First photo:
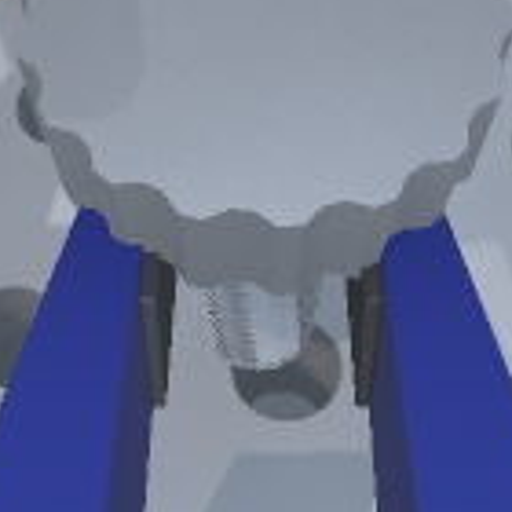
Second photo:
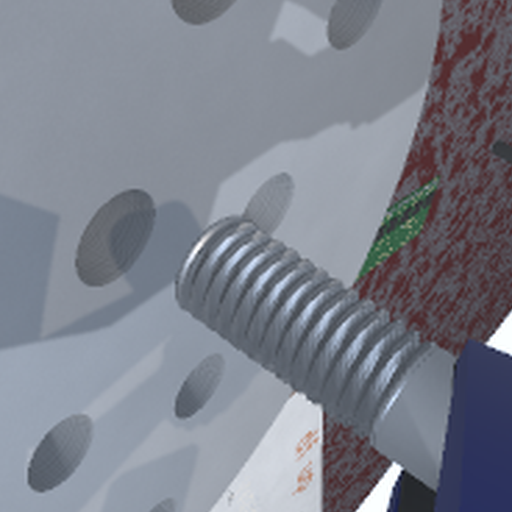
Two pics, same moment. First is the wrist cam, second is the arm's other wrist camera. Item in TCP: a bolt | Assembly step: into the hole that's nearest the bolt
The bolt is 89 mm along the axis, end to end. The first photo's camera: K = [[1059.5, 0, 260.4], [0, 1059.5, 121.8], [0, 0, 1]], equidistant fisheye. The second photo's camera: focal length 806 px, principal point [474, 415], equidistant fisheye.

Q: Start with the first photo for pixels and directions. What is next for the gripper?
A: Shift the bolt 5.8 mm right and 2.4 mm towards the camera. Then guide it straight in.
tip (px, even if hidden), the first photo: [255, 315]
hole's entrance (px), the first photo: [286, 367]
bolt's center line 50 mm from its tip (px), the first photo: [259, 180]
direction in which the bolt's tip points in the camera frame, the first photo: [-0.02, 0.50, 0.86]
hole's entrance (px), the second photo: [116, 238]
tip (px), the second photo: [211, 261]
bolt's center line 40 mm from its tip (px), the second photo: [393, 387]
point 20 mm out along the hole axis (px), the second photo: [191, 290]
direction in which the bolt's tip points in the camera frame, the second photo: [-0.82, -0.56, 0.12]
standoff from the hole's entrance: 20.7 mm
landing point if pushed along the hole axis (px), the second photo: [132, 209]
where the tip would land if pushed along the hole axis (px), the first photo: [256, 354]
